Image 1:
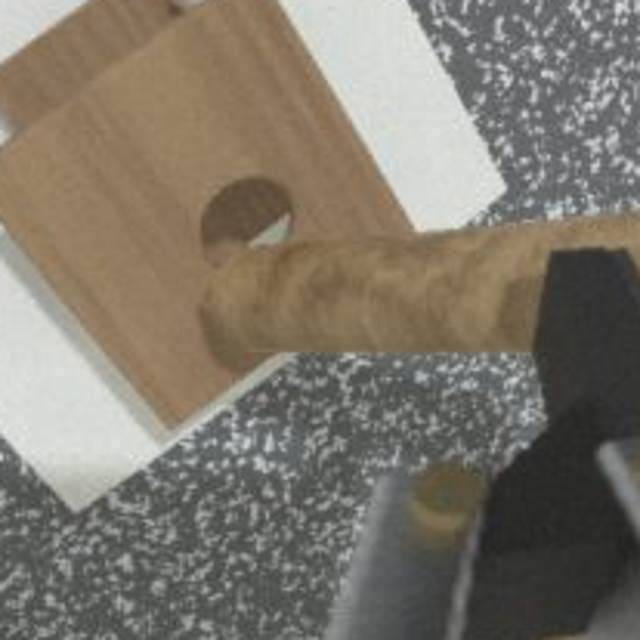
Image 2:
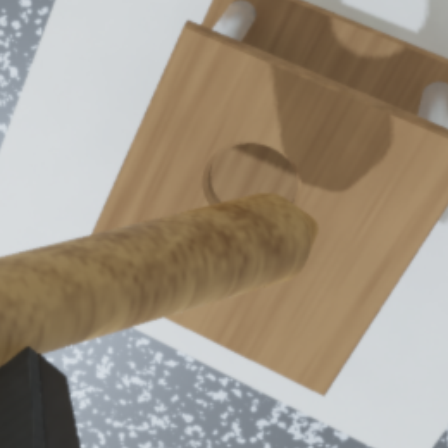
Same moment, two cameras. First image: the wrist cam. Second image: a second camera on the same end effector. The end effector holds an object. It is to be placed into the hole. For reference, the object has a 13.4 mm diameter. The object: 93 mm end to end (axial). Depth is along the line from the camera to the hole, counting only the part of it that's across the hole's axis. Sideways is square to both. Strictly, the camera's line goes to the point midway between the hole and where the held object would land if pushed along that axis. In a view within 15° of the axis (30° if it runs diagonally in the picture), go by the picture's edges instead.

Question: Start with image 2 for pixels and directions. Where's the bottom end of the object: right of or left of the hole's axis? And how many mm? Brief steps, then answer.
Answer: Leading end at (307, 227), hole at (251, 185)
Gap along the axis ≈ 7.4 mm
Pushed straight in, it lands at (314, 207)
Its miss has a component of 66.9 px right
Scale that way ≈ 6.77 px/mm
Offset = 66.9 / 6.77 = 9.9 mm
=> right, 9.9 mm
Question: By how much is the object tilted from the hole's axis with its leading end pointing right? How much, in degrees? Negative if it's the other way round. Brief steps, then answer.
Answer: Leading end at (307, 227)
50 mm back along its center line: (50, 297)
If it were straight, that would be at (244, 409)
The difference has a component of 224.5 px left
At about 8.43 px/mm, that's 224.5 / 8.43 = 26.6 mm
Its tail end leans asin(26.6 / 50) = 32° that way, so its leading end points right
=> 32
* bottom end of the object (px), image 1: (213, 299)
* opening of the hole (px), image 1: (250, 228)
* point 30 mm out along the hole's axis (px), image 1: (342, 323)
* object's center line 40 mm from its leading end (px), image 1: (464, 291)
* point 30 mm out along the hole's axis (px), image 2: (211, 271)
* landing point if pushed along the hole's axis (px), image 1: (195, 276)
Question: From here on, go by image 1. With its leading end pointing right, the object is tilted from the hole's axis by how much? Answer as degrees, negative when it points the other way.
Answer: -32
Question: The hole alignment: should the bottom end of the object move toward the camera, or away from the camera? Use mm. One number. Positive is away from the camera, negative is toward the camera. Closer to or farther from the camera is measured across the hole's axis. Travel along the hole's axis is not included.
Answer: -0.2
